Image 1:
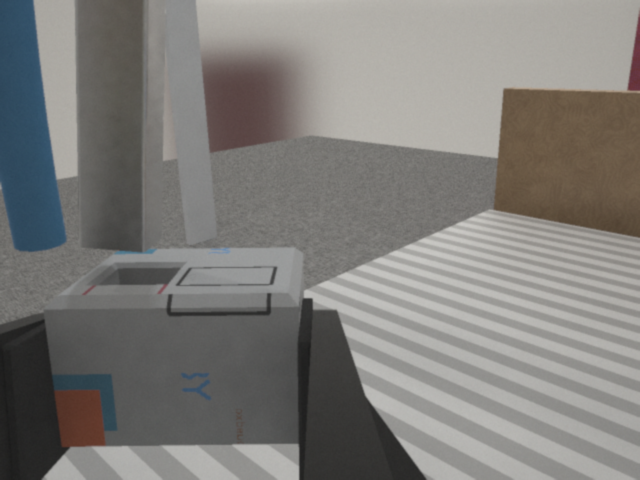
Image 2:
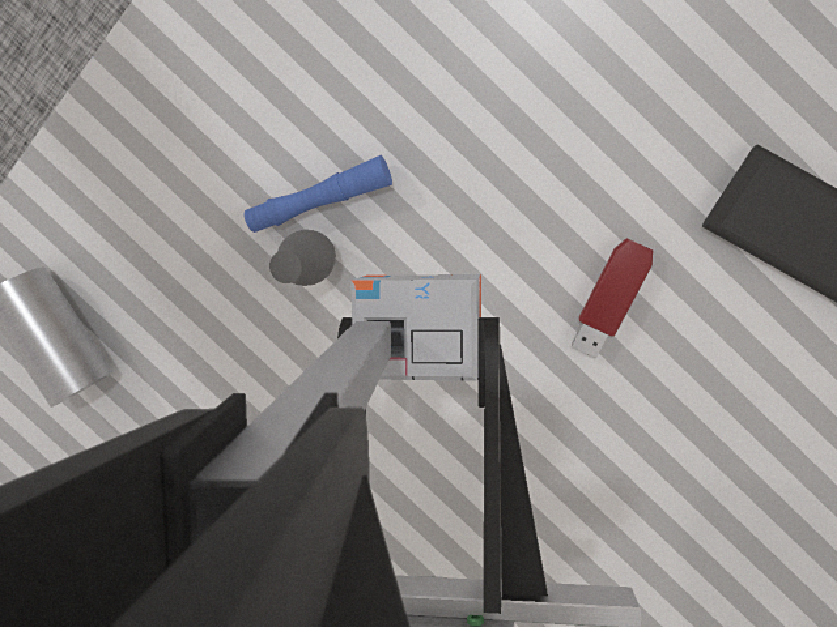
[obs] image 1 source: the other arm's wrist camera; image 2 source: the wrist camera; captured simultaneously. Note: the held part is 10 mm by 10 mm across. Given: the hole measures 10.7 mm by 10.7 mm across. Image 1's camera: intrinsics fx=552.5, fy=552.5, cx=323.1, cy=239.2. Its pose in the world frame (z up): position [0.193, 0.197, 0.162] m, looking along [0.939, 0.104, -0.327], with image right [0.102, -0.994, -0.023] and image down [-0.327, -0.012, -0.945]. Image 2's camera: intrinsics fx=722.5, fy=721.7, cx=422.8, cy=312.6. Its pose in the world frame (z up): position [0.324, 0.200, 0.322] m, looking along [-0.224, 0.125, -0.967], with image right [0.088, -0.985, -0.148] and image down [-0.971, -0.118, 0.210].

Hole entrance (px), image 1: (139, 272)
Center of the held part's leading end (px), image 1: (122, 242)
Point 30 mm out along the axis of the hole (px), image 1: (122, 76)
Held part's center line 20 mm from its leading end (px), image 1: (122, 113)
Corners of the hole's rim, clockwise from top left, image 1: (92, 283), (117, 263), (181, 263), (164, 282)
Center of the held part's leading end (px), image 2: (372, 339)
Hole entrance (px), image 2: (385, 339)
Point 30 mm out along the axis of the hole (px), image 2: (362, 358)
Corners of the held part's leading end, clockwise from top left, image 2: (354, 321), (390, 320), (391, 356), (355, 357)
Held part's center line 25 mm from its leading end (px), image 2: (361, 354)
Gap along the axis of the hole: 5 mm
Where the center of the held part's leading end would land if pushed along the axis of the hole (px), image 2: (376, 336)
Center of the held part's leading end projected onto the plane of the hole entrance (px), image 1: (125, 271)
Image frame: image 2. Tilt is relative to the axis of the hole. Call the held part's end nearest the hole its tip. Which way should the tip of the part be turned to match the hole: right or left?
Right
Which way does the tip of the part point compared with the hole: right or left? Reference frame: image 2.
Left
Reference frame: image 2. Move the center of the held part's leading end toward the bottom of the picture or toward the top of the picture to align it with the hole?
Down
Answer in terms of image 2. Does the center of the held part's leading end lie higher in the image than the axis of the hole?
Yes
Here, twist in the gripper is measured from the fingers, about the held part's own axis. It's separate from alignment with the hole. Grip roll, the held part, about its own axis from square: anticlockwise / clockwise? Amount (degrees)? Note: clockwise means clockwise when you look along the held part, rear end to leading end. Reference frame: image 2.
0 deg
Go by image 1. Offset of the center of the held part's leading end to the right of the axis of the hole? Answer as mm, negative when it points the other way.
-2
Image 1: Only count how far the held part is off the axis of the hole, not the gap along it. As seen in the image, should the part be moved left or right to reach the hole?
Right
